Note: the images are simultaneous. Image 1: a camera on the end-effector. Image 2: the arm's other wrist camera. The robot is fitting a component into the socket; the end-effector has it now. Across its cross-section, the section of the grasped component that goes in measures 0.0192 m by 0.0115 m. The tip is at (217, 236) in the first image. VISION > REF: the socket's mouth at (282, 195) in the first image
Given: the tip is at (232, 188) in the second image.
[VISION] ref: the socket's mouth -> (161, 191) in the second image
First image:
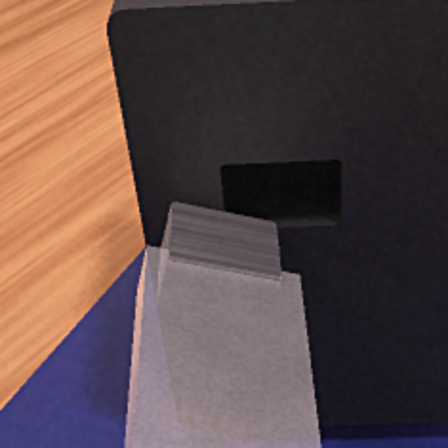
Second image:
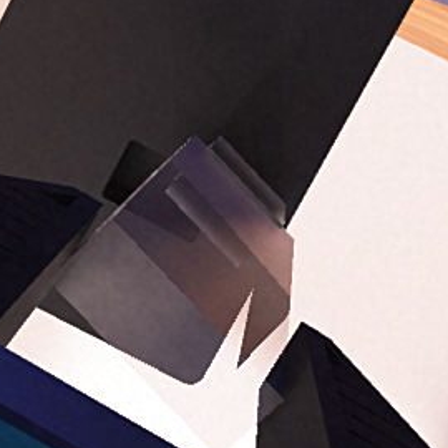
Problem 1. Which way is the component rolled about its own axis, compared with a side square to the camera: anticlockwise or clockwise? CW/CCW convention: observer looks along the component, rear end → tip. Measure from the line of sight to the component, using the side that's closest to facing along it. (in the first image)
clockwise
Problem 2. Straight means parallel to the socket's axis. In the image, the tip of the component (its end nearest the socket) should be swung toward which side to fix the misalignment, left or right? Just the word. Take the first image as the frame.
right
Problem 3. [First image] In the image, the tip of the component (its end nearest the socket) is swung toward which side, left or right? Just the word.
left
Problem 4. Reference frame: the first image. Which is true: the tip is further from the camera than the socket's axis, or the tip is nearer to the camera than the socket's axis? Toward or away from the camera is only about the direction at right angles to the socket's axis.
further
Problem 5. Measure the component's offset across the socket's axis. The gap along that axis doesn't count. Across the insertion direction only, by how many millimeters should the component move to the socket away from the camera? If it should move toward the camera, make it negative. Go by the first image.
-8.7 mm
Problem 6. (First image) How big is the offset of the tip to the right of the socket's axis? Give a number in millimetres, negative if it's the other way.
-11.5
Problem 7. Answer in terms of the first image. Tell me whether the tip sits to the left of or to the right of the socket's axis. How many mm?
left, 11.5 mm
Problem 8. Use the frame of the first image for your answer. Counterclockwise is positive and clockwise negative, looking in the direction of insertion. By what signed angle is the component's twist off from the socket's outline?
-18°
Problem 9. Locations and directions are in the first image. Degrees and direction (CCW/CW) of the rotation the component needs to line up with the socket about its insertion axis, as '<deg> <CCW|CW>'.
18 CCW
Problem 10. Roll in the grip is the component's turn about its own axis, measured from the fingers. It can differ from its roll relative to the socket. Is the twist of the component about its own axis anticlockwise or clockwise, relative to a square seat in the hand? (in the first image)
clockwise
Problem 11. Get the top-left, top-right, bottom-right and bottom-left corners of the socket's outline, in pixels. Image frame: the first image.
(219, 164), (342, 159), (341, 224), (226, 229)
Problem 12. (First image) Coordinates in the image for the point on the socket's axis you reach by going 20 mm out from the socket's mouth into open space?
(283, 264)
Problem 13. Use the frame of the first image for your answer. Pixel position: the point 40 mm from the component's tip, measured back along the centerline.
(220, 389)
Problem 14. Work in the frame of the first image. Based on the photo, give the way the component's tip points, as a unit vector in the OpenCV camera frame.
[-0.05, -0.72, 0.70]
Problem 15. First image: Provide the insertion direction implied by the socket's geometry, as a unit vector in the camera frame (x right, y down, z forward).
[0.00, -0.72, 0.69]
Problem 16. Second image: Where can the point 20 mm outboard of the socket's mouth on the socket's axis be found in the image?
(145, 219)
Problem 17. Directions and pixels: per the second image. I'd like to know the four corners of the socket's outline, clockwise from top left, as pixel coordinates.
(130, 138), (223, 187), (192, 244), (100, 195)
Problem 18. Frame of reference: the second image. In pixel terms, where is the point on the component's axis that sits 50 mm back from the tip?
(197, 267)
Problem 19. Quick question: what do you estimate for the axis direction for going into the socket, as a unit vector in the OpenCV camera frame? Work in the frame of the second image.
[0.01, -0.11, 0.99]
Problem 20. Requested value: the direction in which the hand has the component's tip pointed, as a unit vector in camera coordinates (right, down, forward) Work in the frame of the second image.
[0.05, -0.08, 1.00]
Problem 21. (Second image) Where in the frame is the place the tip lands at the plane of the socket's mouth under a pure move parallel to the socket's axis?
(233, 187)
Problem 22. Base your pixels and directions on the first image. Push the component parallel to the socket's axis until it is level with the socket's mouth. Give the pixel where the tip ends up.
(217, 234)
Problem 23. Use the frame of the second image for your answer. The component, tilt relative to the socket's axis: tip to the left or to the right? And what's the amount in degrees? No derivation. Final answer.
right, 3°
